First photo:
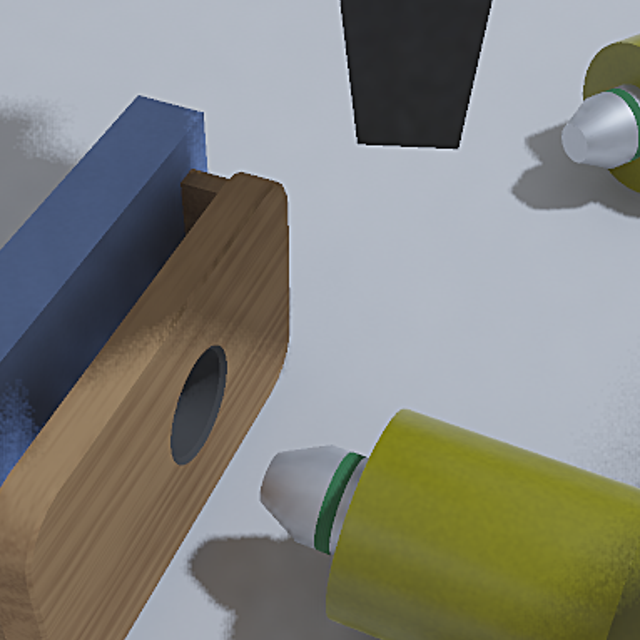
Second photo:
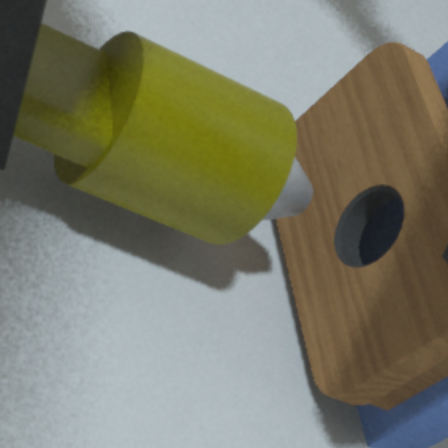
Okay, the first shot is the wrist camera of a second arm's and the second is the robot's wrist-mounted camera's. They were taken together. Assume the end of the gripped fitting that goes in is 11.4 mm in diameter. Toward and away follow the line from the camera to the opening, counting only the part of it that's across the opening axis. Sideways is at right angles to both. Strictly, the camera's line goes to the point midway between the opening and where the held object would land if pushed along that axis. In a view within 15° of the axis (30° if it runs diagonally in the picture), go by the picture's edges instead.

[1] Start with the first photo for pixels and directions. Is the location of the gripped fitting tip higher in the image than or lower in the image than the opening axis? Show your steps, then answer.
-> Tip at [271, 477], opening at [199, 405]
Gap along the axis ≈ 10.5 mm
Pushed straight in, it lands at [185, 449]
Its miss has a component of 46.3 px toward the bottom of the picture
Scale that way ≈ 8.9 px/mm
Offset = 46.3 / 8.9 = 5.2 mm
So: Lower

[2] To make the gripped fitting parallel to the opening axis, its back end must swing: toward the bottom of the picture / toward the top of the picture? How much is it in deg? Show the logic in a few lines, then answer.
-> Tip at [271, 477]
30 mm back along its center line: [528, 571]
If it were straight, that would be at [531, 563]
The difference has a component of 8.0 px toward the bottom of the picture
At about 9.5 px/mm, that's 8.0 / 9.5 = 0.8 mm
Its back end leans asin(0.8 / 30) = 2° that way, so its tip points toward the top of the picture
So: 2° up
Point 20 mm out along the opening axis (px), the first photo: [365, 458]
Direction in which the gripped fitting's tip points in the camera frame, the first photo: [-0.93, -0.31, 0.22]
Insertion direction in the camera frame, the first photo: [-0.93, -0.29, 0.22]
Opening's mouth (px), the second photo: [368, 226]
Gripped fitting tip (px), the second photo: [299, 198]
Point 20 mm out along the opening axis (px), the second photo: [273, 183]
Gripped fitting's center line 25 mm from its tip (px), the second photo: [174, 143]
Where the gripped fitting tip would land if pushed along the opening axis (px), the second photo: [347, 219]
